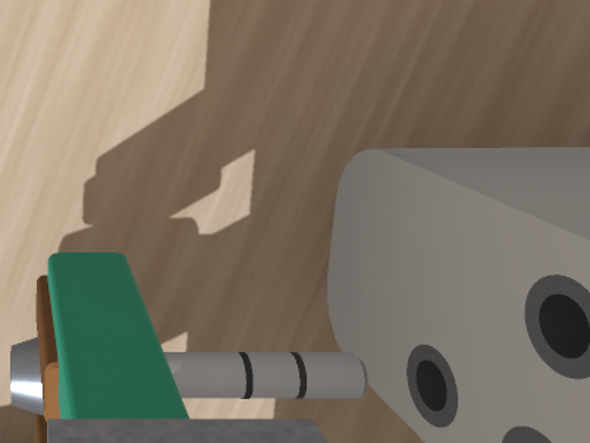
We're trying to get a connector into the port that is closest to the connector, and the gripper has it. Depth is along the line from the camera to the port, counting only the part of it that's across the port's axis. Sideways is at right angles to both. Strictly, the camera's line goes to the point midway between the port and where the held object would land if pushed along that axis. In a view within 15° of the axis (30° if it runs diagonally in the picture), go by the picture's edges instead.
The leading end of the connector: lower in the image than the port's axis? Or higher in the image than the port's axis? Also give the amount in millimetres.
Higher, 1.6 mm
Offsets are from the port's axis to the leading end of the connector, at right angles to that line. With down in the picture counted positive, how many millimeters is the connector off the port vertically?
-1.6 mm
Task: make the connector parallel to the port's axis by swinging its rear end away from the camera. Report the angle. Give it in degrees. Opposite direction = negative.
-3
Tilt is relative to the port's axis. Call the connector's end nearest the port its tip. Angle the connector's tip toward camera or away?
away
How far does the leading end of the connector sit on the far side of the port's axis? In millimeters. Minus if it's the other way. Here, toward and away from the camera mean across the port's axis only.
2.7
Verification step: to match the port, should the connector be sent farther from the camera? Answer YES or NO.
NO
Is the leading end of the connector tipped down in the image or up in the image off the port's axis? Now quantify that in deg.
Down, 1°
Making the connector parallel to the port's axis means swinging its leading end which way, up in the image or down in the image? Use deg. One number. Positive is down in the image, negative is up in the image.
-1
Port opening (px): [431, 385]
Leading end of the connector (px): [360, 375]
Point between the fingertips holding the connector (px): [83, 363]
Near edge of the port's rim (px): [446, 385]
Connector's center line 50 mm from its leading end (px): [13, 375]
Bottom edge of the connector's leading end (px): [362, 391]
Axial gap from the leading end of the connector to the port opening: 8.6 mm
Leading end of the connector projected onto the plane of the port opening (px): [417, 373]
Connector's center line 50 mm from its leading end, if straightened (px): [14, 384]
